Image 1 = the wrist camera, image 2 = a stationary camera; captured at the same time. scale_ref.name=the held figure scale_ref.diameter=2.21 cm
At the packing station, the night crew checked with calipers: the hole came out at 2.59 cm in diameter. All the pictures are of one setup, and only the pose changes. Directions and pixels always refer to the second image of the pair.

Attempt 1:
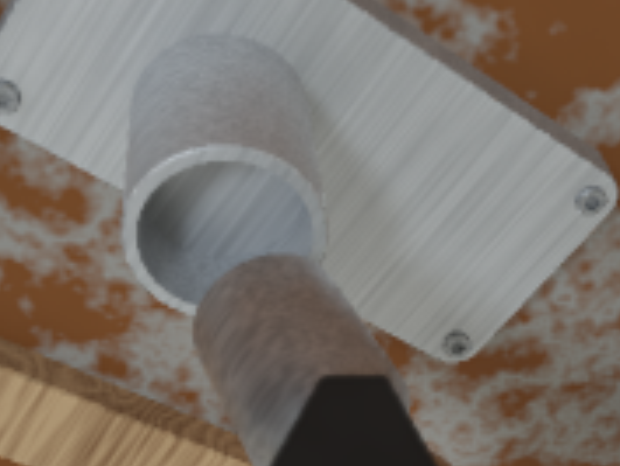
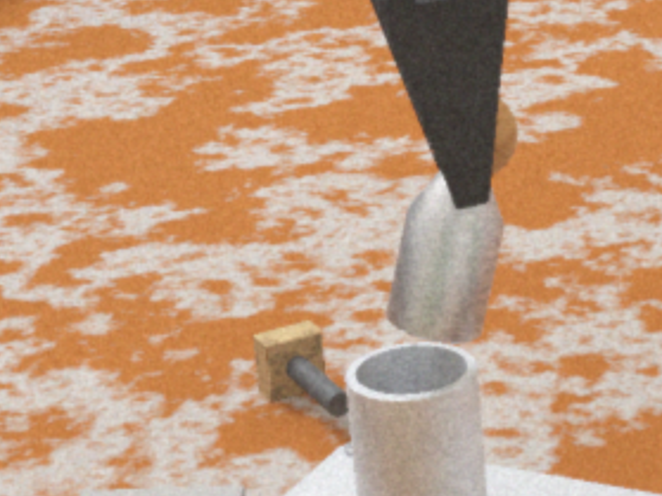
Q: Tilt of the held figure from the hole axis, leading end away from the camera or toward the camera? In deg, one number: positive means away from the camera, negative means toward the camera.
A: -3

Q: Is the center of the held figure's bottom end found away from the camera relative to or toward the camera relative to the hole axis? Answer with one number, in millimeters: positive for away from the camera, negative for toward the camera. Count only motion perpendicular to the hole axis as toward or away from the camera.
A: -5.2

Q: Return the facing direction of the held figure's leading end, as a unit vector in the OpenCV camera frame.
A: [-0.20, 0.97, 0.16]

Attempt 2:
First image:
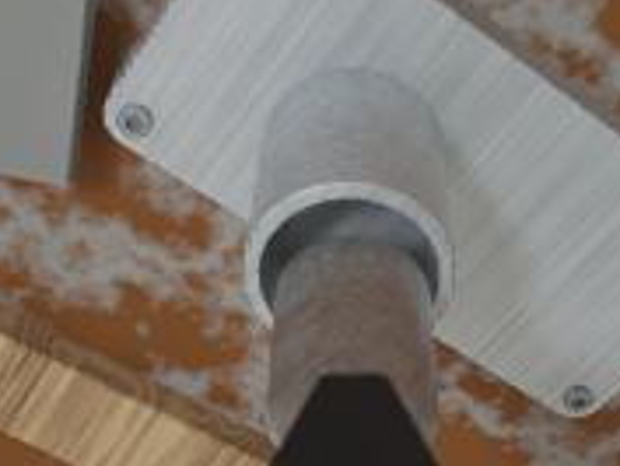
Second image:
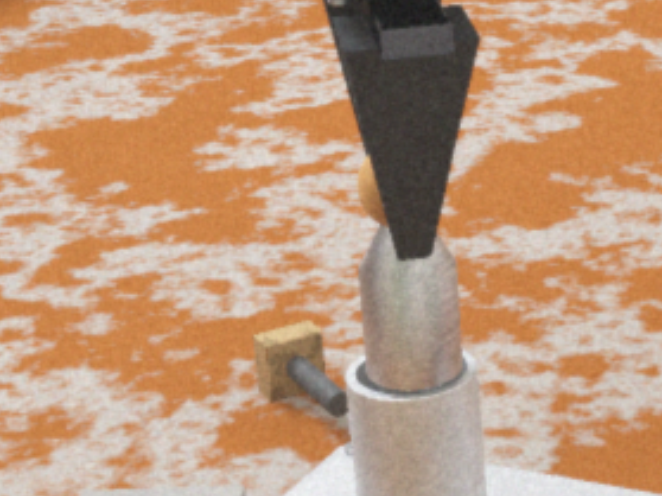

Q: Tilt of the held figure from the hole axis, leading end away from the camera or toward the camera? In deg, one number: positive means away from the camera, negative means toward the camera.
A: 2

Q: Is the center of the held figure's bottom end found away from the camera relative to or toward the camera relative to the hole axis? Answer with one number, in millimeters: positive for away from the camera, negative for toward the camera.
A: -2.7

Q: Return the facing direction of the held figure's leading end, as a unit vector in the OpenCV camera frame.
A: [0.05, 0.96, 0.27]

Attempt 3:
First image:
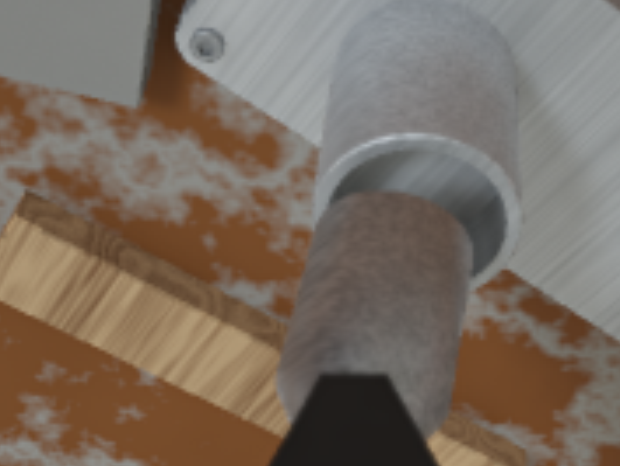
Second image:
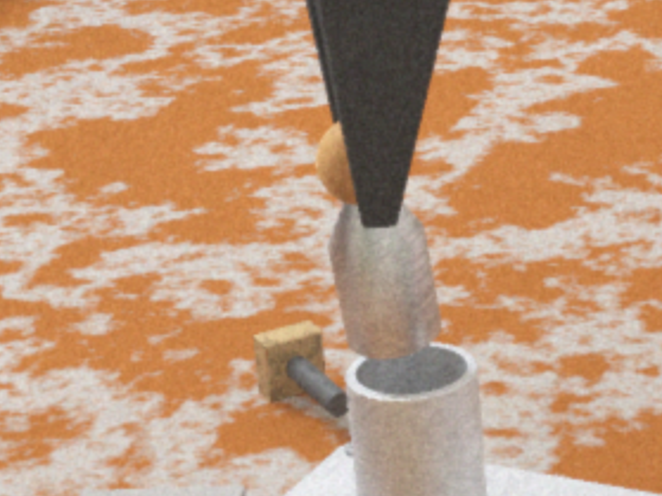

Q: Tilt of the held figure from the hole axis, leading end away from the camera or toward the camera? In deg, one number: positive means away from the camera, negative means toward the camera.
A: 8

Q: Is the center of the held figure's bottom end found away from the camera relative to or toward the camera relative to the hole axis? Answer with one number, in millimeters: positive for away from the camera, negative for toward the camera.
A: 2.2

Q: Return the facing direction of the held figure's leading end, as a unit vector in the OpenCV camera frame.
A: [0.15, 0.91, 0.38]
